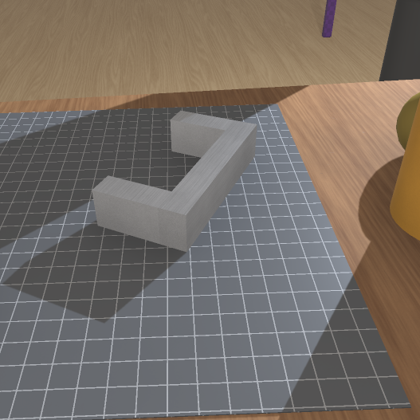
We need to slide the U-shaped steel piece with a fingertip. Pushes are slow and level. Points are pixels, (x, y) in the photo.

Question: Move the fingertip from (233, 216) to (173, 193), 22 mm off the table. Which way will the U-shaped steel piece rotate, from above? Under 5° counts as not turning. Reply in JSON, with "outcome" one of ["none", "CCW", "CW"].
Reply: {"outcome": "CW"}
